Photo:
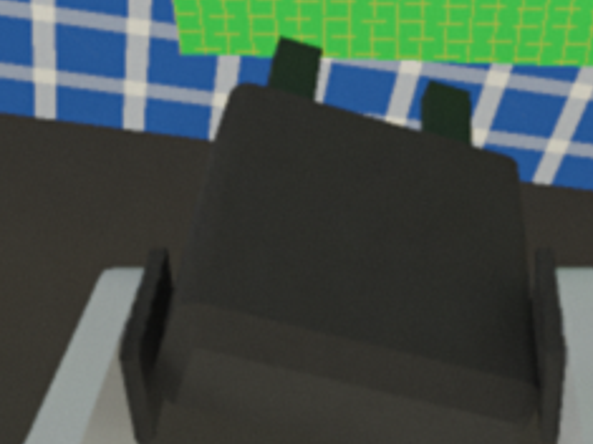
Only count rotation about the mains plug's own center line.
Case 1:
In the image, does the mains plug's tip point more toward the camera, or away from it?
away
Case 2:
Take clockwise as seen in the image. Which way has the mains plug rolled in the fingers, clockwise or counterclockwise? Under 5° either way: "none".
clockwise
